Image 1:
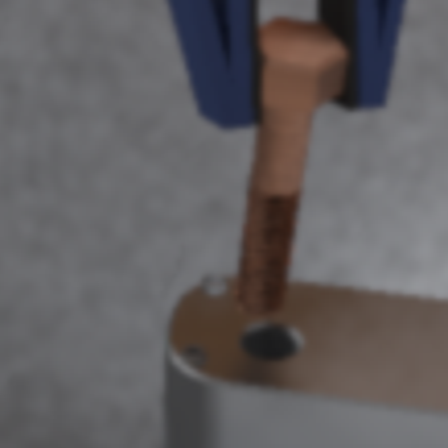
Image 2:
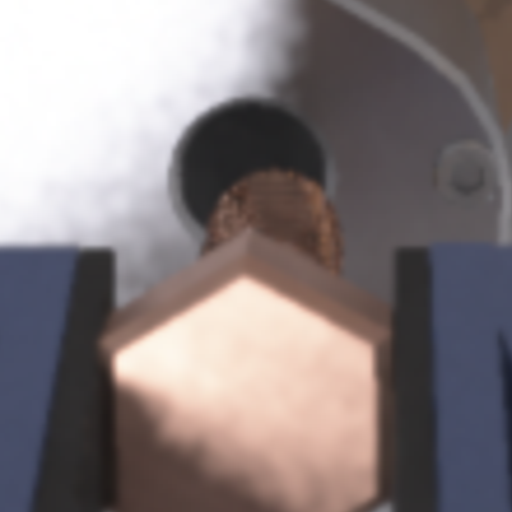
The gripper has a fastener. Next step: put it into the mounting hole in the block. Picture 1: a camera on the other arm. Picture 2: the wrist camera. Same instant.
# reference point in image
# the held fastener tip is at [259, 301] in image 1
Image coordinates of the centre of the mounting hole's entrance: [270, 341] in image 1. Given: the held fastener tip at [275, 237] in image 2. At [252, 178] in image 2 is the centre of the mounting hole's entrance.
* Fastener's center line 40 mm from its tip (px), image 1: [290, 81]
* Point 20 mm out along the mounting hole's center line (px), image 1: [278, 230]
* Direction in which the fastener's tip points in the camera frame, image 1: [-0.10, 0.76, 0.65]
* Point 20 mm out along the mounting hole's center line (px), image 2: [239, 280]
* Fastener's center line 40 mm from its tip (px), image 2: [251, 390]
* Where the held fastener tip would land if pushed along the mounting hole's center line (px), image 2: [278, 206]
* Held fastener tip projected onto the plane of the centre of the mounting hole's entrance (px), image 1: [256, 336]

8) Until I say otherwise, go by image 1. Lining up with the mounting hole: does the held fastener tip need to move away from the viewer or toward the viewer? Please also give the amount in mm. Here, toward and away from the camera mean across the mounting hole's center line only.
Toward, 0.9 mm

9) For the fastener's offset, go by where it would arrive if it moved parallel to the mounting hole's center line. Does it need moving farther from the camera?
No.

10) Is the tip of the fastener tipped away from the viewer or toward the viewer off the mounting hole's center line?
Away

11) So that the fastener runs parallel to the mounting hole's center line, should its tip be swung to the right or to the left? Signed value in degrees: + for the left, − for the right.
-3

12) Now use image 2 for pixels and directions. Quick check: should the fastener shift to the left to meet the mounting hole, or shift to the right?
It should shift to the left.

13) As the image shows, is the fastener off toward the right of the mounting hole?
Yes
